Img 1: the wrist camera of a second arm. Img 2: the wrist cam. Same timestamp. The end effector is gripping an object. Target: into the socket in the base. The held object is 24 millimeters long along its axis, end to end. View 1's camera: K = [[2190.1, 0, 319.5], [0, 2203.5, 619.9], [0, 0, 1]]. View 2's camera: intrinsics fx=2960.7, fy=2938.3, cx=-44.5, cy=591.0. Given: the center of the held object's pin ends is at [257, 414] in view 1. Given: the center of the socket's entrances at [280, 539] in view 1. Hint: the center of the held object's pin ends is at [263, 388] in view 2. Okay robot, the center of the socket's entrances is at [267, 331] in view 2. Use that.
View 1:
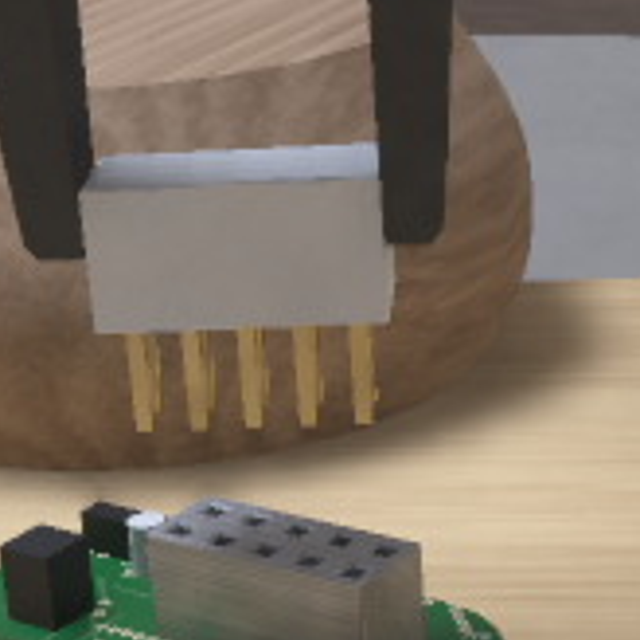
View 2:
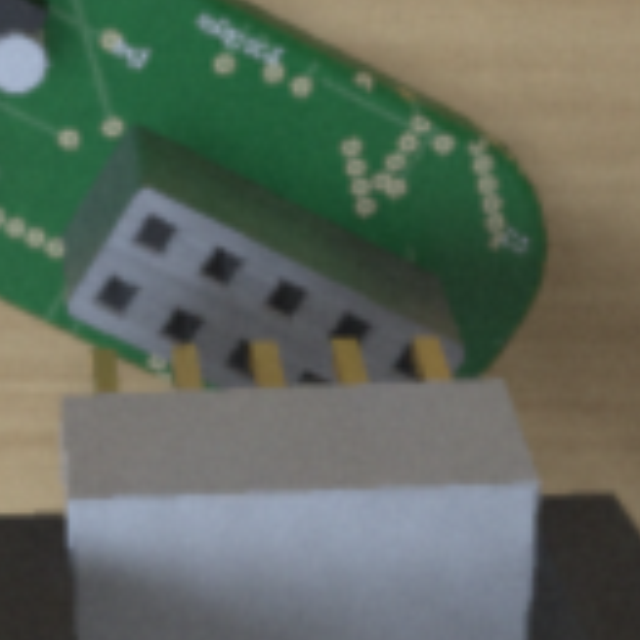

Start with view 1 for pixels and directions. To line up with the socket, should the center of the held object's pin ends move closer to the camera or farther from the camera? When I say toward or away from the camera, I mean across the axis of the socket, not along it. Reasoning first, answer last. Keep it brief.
View 1: leading end at [257, 414], socket at [280, 539]
View 2: leading end at [263, 388], socket at [267, 331]
Let g be the gap along the axis, d the offset away from view 1's camera, and s the offset to the right in view 1
s ≈ -1.2 mm
In view 1 it looks 11.7 mm out along the axis: 0.91 g + 0.41 d = 11.7
In view 2 it looks 3.5 mm out along the axis: 0.46 g - 0.89 d + 0.06 s = 3.5
Solving: g = 11.9 mm, d = 2.1 mm
Answer: Closer

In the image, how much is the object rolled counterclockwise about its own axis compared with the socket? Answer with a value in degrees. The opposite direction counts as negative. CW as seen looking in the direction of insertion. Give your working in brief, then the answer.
Across its leading end, its midline runs from [142, 418] to [374, 410]
Matched to the socket, that would run from [167, 396] to [353, 433]
So it's rolled about 31° counterclockwise
Answer: 31

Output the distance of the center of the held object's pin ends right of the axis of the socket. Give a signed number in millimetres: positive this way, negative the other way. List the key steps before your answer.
Leading end at [257, 414], socket at [280, 539]
Gap along the axis ≈ 11.9 mm
Pushed straight in, it lands at [267, 531]
Its miss has a component of 12.1 px left
Scale that way ≈ 10.48 px/mm
Offset = 12.1 / 10.48 = 1.2 mm
Answer: -1.2
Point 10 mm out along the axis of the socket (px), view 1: [272, 440]
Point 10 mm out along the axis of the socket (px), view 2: [282, 399]
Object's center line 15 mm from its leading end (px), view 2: [287, 504]
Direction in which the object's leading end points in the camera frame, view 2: [-0.01, -0.52, 0.85]
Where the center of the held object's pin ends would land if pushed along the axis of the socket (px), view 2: [246, 307]
